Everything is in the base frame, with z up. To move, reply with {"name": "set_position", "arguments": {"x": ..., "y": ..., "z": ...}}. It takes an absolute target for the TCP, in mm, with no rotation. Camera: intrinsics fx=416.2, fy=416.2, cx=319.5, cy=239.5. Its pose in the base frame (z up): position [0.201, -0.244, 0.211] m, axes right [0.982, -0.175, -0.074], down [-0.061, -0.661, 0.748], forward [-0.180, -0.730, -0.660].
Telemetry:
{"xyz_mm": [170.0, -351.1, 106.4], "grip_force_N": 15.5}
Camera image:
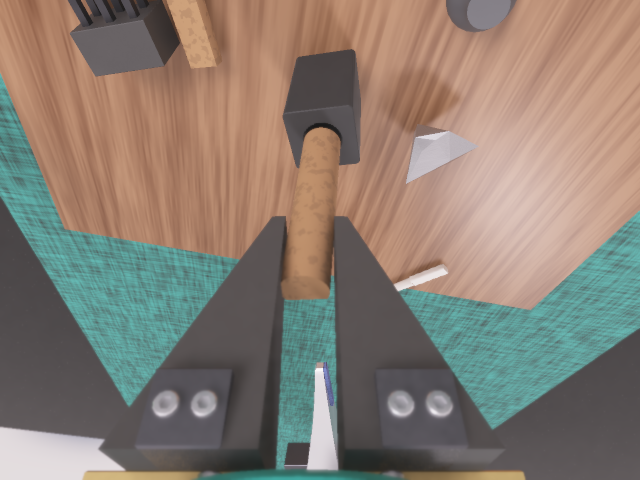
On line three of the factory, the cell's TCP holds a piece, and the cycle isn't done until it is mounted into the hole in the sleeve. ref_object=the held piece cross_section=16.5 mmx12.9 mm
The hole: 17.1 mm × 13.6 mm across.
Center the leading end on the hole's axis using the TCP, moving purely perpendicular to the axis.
{"name": "set_position", "arguments": {"x": 170.0, "y": -351.2, "z": 106.4}}
